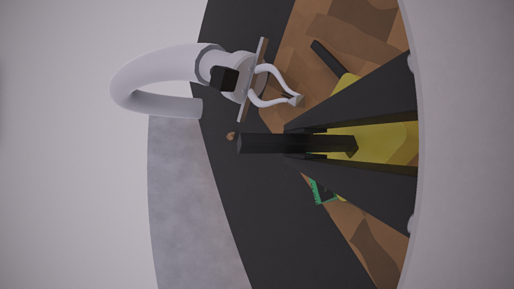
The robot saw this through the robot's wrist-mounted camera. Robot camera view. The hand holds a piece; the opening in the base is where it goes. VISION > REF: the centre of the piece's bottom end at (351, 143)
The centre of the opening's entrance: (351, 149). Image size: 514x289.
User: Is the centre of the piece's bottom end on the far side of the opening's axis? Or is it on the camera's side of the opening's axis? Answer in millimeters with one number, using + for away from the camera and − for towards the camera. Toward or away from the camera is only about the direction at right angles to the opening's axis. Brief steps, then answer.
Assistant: Tip at (351, 143), opening at (351, 149)
Gap along the axis ≈ 3.0 mm
Pushed straight in, it lands at (353, 143)
Its miss has a component of 2.2 px towards the camera
Scale that way ≈ 1.05 px/mm
Offset = 2.2 / 1.05 = 2.1 mm
Final answer: -2.1
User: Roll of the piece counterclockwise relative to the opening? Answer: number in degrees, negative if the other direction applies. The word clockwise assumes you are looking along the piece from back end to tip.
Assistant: -14
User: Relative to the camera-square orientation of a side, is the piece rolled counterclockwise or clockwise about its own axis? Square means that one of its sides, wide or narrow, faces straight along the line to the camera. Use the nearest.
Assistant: counterclockwise
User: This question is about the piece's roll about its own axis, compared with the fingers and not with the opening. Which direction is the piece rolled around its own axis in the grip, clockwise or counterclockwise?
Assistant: counterclockwise
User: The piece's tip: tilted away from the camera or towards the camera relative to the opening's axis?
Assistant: towards
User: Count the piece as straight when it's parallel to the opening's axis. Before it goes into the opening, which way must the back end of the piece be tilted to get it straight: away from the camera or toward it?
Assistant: The back end must be tilted 11° toward the camera.
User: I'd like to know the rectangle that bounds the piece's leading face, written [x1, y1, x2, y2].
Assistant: [345, 134, 357, 152]
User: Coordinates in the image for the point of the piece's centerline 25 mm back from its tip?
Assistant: (322, 143)
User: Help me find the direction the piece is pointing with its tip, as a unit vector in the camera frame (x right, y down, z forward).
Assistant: [0.96, 0.00, 0.27]
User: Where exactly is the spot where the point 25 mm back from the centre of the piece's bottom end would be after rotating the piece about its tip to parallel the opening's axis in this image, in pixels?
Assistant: (327, 143)
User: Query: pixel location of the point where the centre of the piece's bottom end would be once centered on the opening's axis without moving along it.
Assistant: (349, 149)
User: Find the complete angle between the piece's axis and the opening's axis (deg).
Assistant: 11
